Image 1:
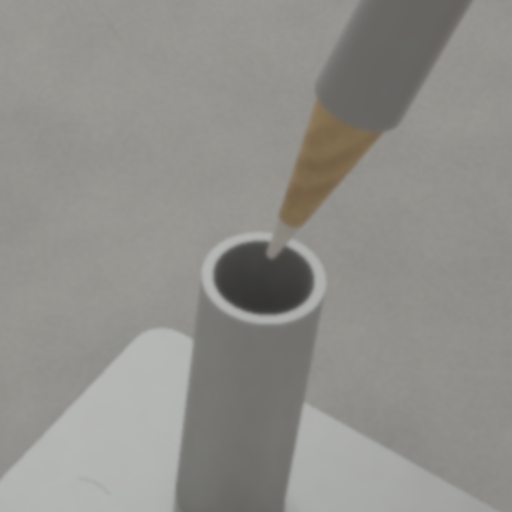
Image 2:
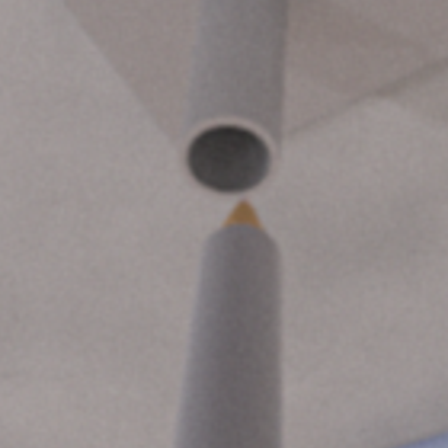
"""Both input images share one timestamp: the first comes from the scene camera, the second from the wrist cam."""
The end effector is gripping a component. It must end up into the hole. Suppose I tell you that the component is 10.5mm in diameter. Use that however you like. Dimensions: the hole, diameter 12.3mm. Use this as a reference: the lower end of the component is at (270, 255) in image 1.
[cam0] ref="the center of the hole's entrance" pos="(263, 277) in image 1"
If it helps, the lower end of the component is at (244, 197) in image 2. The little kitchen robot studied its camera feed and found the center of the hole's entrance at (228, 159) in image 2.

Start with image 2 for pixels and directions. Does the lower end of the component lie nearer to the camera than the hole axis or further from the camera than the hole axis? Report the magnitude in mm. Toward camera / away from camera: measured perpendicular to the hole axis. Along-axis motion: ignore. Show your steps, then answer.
Image 2: leading end at (244, 197), hole at (228, 159)
Image 1: leading end at (270, 255), hole at (263, 277)
Let g be the gap along the axis, d the offset away from image 2's camera, and s the offset to the right in image 2
s ≈ 2.8 mm
In image 2 it looks 5.1 mm out along the axis: 0.58 g + 0.81 d - 0.01 s = 5.1
In image 1 it looks 2.7 mm out along the axis: 0.66 g - 0.34 d - 0.67 s = 2.7
Solving: g = 7.4 mm, d = 1.0 mm
=> Further, 1.0 mm
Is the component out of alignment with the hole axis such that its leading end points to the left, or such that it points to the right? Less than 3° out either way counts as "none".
none
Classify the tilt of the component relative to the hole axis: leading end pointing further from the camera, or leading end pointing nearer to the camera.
Further
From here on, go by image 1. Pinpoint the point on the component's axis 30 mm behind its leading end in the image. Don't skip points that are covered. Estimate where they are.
(378, 65)
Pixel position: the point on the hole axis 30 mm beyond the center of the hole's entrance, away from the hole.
(290, 103)
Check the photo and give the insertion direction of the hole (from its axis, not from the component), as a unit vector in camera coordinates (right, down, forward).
[0.09, 0.63, 0.77]
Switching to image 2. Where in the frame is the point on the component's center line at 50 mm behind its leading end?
(234, 349)
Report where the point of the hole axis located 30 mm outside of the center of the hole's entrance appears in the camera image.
(215, 296)
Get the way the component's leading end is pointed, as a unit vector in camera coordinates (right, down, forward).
[0.00, -0.42, 0.91]
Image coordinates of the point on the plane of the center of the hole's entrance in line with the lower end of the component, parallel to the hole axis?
(247, 166)
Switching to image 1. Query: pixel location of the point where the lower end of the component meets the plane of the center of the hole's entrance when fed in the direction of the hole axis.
(264, 295)
